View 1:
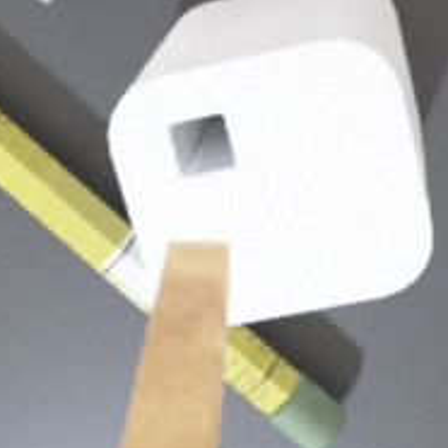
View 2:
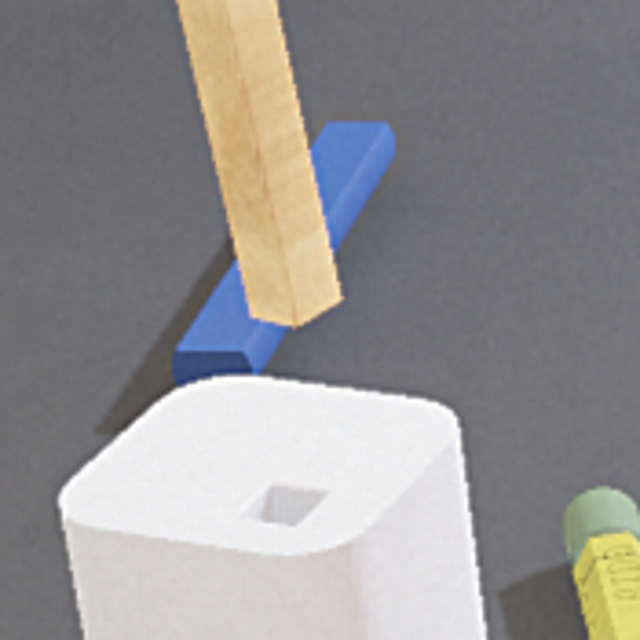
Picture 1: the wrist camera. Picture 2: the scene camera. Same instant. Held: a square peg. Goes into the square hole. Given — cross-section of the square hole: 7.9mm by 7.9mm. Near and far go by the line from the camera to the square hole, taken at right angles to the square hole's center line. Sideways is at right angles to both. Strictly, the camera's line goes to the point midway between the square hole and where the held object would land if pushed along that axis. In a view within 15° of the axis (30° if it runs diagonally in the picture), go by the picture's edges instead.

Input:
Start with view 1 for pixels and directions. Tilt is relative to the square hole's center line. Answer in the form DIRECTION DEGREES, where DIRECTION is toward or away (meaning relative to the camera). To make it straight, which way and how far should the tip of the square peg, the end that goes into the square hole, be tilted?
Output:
toward 3

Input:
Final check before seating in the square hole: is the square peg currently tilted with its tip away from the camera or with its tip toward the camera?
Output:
It is tilted with its tip 3° away from the camera.

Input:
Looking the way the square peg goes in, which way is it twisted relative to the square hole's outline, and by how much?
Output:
Clockwise, 15°

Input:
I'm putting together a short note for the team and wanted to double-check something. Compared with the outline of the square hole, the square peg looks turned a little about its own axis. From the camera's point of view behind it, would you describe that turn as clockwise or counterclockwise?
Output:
Clockwise

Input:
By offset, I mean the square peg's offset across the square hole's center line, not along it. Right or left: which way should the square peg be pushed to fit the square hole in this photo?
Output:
It should be pushed to the left.

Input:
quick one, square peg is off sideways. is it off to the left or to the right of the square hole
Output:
to the right

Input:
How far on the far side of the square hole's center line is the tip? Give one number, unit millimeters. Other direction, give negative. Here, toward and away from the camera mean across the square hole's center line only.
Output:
7.2

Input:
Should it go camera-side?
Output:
Yes.

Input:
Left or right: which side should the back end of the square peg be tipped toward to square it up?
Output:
Left
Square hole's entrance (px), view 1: x=202, y=146
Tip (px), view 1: x=198, y=270
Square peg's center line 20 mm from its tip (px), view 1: x=187, y=345
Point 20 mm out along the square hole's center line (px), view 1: x=179, y=199
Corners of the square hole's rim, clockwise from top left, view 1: x=166, y=124, x=223, y=112, x=238, y=167, x=181, y=179
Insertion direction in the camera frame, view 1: [0.10, -0.37, 0.92]
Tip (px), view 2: x=296, y=307
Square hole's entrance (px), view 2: x=283, y=503
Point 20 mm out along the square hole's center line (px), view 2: x=259, y=350
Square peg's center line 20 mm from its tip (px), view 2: x=260, y=148
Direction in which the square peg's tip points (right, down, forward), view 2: [0.13, 0.91, 0.39]
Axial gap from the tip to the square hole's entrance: 20.9 mm
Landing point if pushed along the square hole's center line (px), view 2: x=320, y=465
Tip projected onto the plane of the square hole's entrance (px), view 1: x=220, y=206

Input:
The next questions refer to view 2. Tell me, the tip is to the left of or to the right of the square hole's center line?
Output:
Right

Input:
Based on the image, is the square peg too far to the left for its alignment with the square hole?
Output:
No

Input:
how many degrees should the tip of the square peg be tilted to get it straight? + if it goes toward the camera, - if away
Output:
-3°

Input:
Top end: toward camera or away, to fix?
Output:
toward
